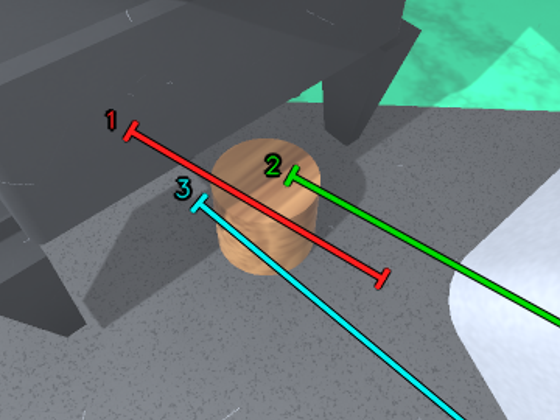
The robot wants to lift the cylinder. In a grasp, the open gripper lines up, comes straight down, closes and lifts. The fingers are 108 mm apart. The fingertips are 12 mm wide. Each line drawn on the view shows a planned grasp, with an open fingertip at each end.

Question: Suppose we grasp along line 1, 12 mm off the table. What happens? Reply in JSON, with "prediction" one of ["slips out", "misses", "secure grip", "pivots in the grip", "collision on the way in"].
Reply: {"prediction": "secure grip"}
